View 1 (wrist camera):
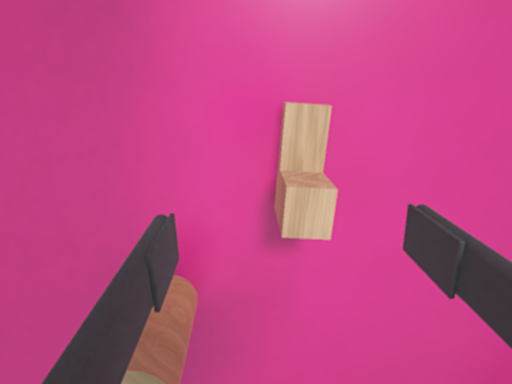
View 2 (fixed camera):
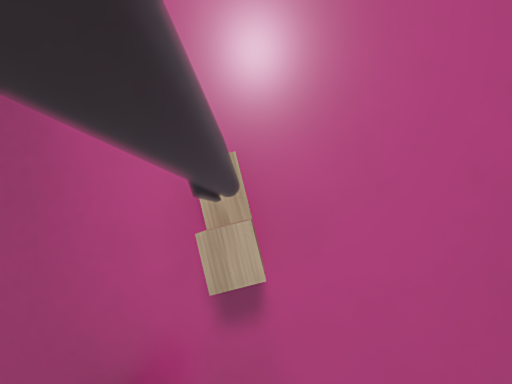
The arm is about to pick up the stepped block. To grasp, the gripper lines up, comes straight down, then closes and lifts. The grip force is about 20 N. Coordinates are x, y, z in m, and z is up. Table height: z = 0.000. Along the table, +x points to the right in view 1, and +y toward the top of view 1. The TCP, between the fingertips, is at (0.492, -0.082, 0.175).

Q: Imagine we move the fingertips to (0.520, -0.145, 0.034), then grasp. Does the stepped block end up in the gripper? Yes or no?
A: Yes

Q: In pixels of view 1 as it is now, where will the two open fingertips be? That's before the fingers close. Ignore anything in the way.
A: (249, 230) and (351, 226)

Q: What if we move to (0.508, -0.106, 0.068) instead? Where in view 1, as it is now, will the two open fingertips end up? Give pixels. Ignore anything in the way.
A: (231, 201) and (353, 196)

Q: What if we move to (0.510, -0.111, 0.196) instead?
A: (226, 338) and (473, 326)

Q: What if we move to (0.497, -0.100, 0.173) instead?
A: (194, 274) and (409, 265)

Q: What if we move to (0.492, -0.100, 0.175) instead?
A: (180, 277) and (398, 268)

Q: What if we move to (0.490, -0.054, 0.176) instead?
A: (166, 165) and (412, 156)

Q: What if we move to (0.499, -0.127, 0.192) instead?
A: (196, 365) and (427, 354)

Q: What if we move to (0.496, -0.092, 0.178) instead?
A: (188, 262) and (415, 253)
